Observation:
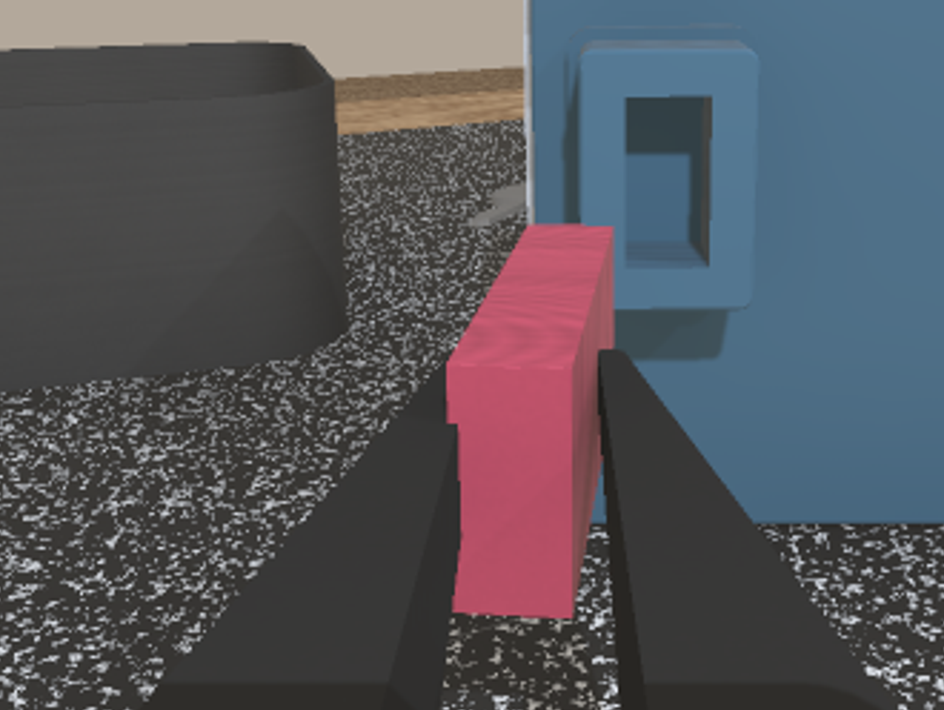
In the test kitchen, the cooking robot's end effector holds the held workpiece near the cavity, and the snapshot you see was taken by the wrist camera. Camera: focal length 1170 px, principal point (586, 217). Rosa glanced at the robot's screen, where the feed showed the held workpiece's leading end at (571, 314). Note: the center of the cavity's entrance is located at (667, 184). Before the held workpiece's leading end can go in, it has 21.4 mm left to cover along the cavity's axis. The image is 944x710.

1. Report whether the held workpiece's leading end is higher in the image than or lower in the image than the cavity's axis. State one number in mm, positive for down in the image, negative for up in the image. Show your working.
Tip at (571, 314), cavity at (667, 184)
Gap along the axis ≈ 21.4 mm
Pushed straight in, it lands at (575, 268)
Its miss has a component of 84.5 px down in the image
Scale that way ≈ 6.72 px/mm
Offset = 84.5 / 6.72 = 12.6 mm
Answer: 12.6
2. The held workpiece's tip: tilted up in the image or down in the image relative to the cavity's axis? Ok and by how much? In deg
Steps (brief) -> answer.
Tip at (571, 314)
30 mm back along its center line: (540, 405)
If it were straight, that would be at (563, 405)
The difference has a component of 0.2 px down in the image
At about 9.06 px/mm, that's 0.2 / 9.06 = 0.0 mm
Its back end leans asin(0.0 / 30) = 0° that way
Answer: 0°
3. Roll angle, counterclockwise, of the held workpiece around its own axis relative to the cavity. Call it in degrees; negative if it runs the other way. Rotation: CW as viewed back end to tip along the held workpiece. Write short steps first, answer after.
Across its tip, its midline runs from (529, 313) to (613, 315)
Matched to the cavity, that would run from (529, 313) to (613, 315)
So it's rolled about 0°
Answer: 0
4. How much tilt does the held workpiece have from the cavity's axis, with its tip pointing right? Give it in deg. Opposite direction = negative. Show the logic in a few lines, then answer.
Tip at (571, 314)
30 mm back along its center line: (540, 405)
If it were straight, that would be at (563, 405)
The difference has a component of 23.2 px left
At about 9.69 px/mm, that's 23.2 / 9.69 = 2.4 mm
Its back end leans asin(2.4 / 30) = 5° that way, so its tip points right
Answer: 5
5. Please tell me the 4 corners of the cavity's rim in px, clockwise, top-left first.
(624, 96), (712, 96), (709, 268), (624, 268)
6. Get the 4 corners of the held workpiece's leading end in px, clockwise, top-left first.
(528, 224), (613, 226), (612, 402), (530, 399)
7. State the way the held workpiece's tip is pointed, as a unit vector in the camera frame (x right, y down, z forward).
[0.09, -0.23, 0.97]
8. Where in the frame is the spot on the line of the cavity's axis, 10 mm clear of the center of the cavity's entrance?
(671, 199)
